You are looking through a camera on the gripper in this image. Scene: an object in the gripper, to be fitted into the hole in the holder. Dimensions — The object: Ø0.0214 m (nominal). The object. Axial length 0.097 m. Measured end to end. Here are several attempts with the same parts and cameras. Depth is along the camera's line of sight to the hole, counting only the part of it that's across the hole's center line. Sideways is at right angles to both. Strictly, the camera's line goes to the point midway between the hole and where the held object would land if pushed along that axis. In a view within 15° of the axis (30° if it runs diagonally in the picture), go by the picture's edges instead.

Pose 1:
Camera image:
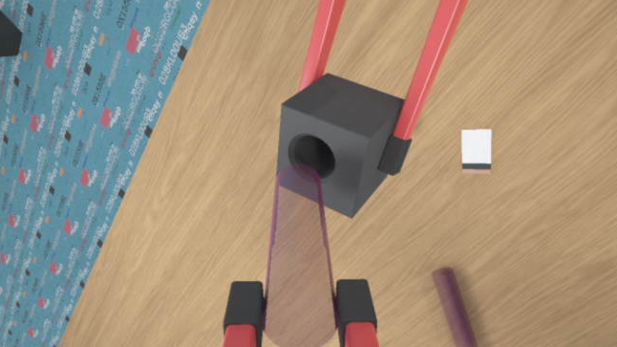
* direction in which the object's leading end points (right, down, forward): [-0.02, -0.44, 0.90]

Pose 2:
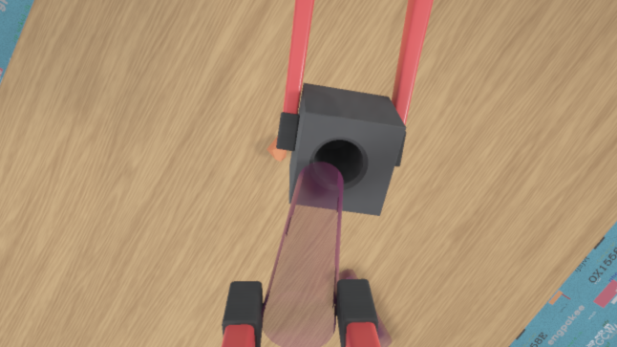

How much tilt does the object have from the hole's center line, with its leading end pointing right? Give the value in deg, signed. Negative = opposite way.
6
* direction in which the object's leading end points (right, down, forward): [0.10, -0.45, 0.89]

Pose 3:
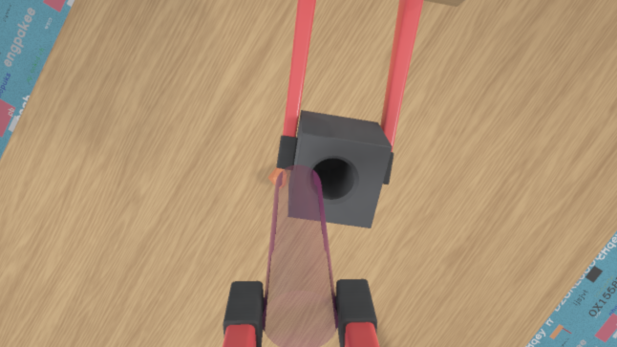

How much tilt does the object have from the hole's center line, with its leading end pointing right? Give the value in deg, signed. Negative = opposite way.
0
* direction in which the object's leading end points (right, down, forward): [-0.01, -0.44, 0.90]

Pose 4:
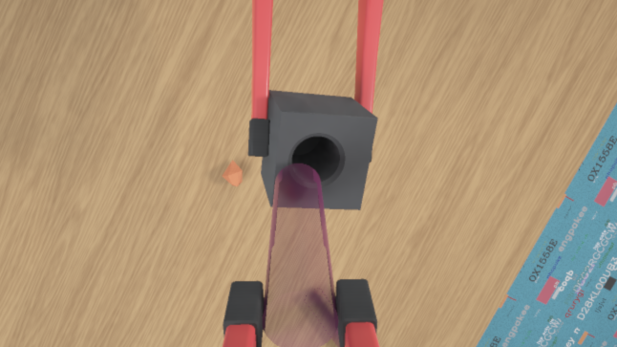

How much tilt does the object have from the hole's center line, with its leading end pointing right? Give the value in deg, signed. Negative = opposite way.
9
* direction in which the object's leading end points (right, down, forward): [-0.02, -0.44, 0.90]

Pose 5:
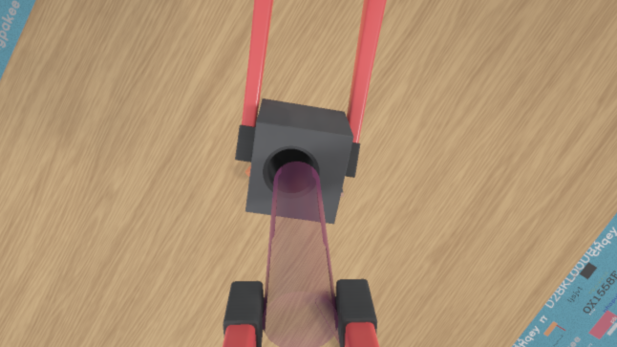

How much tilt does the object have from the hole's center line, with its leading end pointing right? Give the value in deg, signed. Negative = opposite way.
0
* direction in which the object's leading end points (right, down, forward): [-0.02, -0.45, 0.89]

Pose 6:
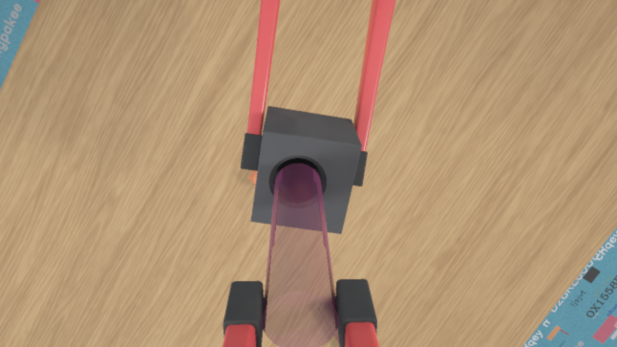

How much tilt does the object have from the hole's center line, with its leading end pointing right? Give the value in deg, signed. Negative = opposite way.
0
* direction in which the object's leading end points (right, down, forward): [-0.02, -0.44, 0.90]

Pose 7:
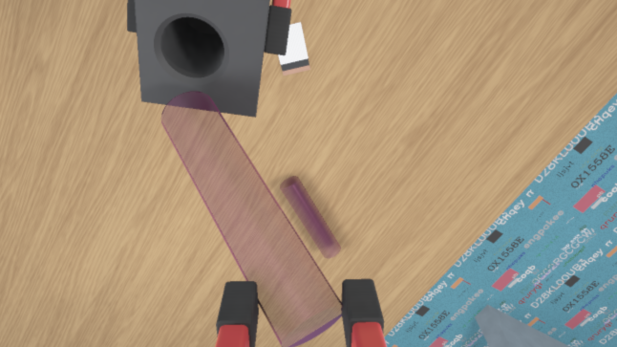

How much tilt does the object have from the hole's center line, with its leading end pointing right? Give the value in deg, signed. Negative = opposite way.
-32
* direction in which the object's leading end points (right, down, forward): [-0.49, -0.74, 0.46]

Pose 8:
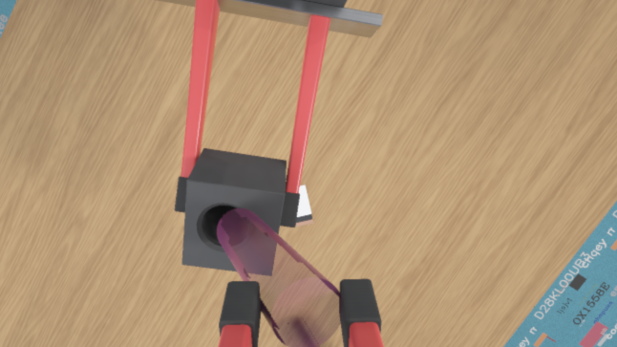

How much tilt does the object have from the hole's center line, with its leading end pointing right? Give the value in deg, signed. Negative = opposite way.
-14
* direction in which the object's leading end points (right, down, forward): [-0.32, -0.20, 0.93]
